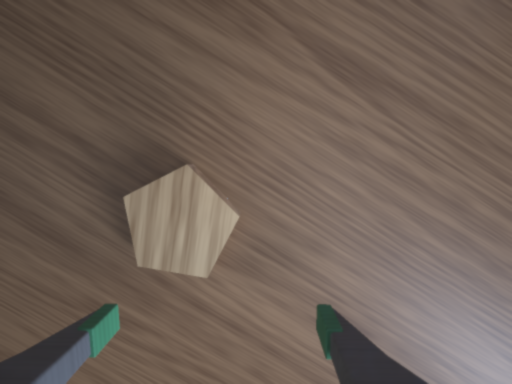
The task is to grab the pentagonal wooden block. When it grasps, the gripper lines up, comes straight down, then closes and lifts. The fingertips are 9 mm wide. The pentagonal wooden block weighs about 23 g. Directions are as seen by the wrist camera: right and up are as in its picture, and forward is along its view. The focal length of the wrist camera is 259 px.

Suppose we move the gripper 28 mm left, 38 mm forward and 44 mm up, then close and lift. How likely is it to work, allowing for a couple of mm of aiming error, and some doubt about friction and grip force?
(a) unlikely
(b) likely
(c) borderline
b

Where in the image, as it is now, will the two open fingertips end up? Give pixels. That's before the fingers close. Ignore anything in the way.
(106, 210) and (253, 210)

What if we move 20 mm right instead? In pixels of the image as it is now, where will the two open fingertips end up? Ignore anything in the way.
(163, 316) and (360, 317)

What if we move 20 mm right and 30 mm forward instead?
(183, 290) and (339, 290)

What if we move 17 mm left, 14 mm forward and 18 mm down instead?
(100, 337) and (275, 338)

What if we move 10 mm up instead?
(119, 293) and (316, 293)
